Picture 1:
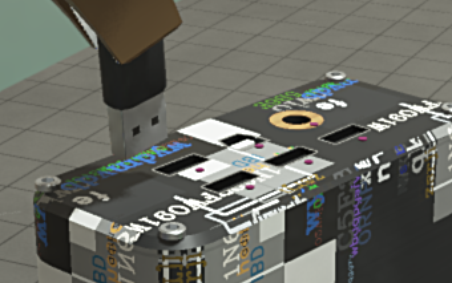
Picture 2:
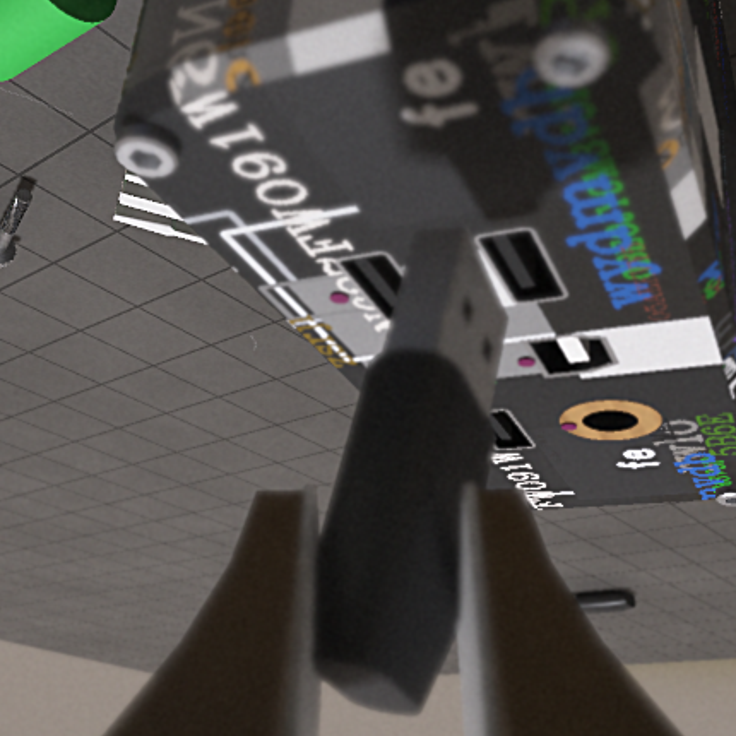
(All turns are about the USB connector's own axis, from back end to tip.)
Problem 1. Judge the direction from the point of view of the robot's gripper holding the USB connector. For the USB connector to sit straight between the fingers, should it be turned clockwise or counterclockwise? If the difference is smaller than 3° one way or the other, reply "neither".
clockwise
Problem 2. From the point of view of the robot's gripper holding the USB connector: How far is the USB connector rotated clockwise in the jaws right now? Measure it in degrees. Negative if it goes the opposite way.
-21
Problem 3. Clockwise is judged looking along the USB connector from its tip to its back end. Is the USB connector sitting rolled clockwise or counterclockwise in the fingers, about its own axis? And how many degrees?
clockwise, 21°
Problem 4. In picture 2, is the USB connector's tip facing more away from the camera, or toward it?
away
